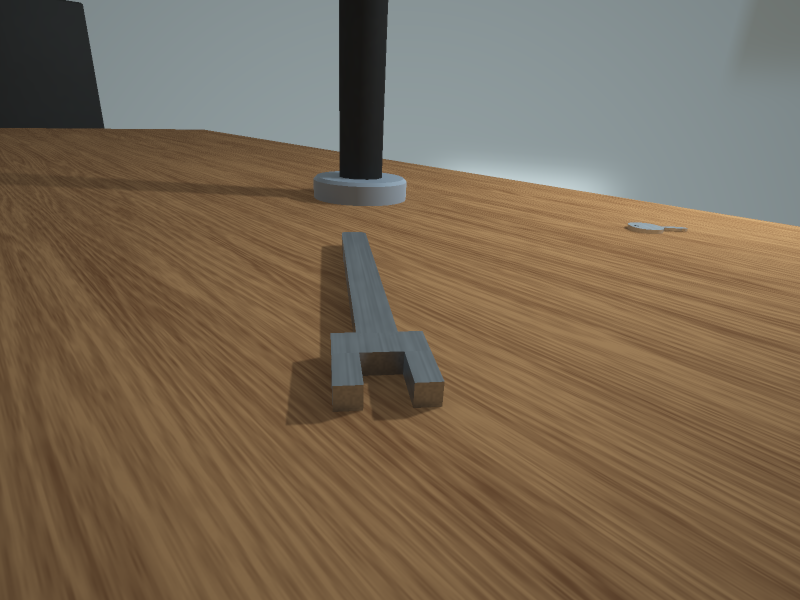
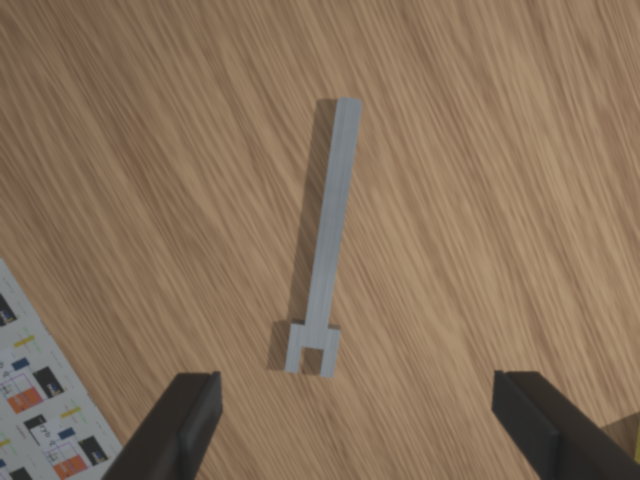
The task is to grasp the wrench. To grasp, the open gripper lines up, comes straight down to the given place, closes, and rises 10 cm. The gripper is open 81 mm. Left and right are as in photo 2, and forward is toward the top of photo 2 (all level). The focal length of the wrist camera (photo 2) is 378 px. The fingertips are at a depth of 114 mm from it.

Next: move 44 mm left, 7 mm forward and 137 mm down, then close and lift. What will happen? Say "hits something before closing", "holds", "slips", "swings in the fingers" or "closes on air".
hits something before closing
